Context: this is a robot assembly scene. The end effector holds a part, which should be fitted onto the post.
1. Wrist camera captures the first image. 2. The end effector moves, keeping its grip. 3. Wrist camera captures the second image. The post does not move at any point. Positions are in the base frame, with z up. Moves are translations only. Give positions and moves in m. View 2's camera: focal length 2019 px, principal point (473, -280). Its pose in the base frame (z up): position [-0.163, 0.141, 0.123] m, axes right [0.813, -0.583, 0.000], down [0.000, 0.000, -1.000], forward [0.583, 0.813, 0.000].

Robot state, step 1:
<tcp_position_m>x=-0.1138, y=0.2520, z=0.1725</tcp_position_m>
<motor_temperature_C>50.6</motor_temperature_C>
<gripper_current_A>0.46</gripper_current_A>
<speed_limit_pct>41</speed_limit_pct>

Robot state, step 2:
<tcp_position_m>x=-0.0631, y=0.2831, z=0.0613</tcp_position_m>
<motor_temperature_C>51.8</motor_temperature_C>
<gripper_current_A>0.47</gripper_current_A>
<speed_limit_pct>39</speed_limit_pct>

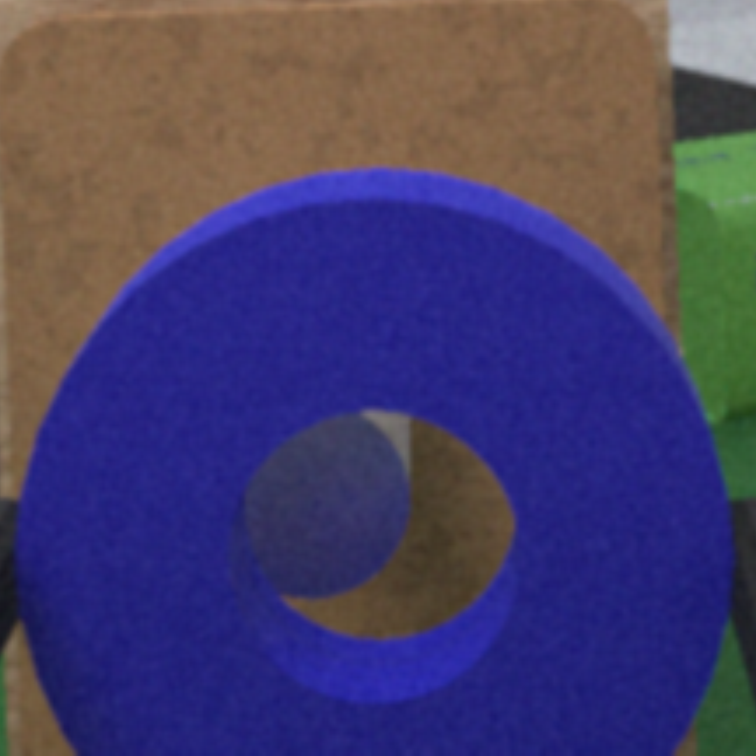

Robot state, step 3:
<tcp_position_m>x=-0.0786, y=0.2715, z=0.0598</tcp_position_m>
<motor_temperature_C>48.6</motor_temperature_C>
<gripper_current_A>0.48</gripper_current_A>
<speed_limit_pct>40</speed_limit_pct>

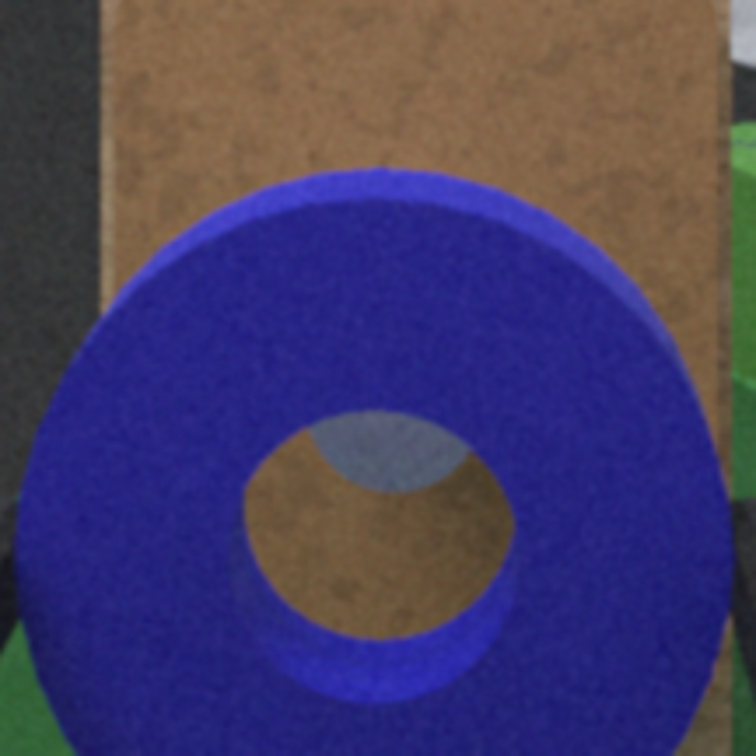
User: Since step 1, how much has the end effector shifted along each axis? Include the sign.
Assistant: x=0.0352, y=0.0195, z=-0.1127

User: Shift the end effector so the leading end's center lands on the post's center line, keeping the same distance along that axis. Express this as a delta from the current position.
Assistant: x=0.0000, y=0.0000, z=-0.0012

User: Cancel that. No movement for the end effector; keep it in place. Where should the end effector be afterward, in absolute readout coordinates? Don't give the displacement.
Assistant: x=-0.0786, y=0.2715, z=0.0598
